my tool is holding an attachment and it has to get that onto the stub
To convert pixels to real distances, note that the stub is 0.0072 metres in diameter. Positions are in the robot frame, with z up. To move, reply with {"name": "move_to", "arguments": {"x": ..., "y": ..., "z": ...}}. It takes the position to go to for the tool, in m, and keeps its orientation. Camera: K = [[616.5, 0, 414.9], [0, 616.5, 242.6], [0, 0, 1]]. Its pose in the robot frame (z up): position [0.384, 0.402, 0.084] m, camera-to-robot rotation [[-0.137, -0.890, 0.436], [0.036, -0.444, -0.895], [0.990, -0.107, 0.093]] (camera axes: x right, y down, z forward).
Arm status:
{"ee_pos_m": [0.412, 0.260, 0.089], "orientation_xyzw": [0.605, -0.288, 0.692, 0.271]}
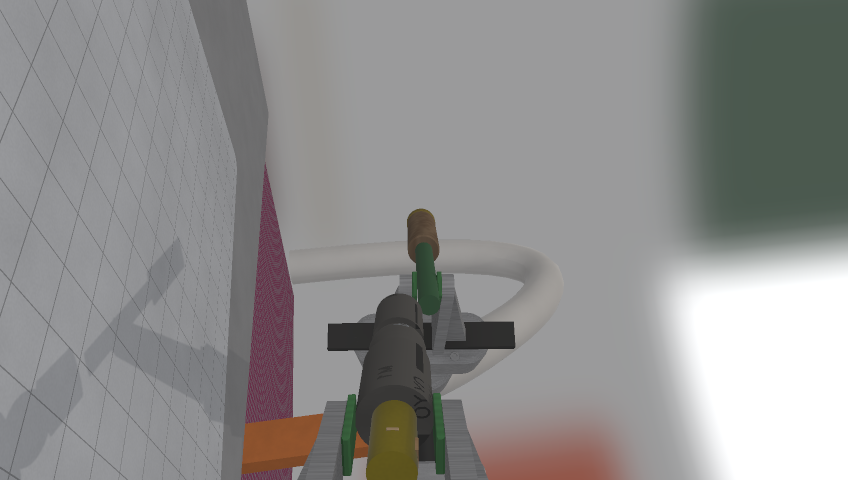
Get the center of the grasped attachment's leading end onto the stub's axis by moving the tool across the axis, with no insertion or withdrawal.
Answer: {"name": "move_to", "arguments": {"x": 0.411, "y": 0.260, "z": 0.099}}
